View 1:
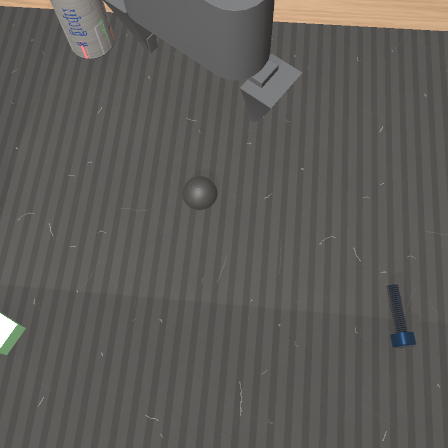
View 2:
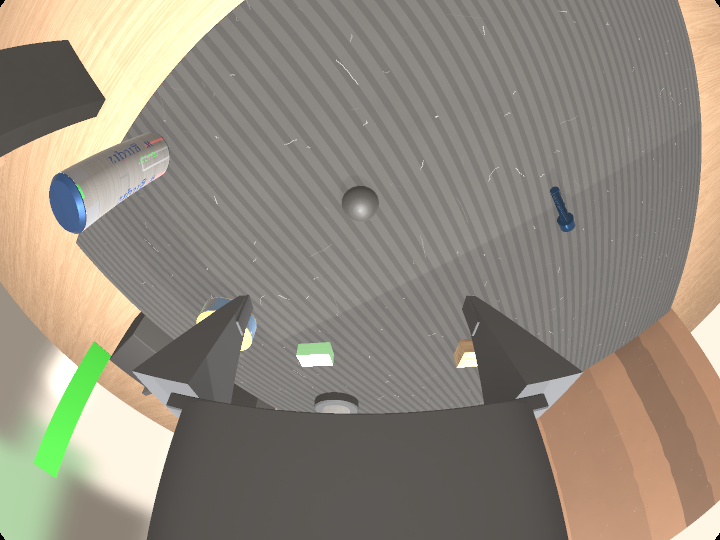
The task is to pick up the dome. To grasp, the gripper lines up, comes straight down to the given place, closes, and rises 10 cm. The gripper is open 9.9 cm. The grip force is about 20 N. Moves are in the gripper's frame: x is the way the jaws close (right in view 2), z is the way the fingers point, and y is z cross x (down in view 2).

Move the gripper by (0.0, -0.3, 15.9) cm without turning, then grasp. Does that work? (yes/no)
no
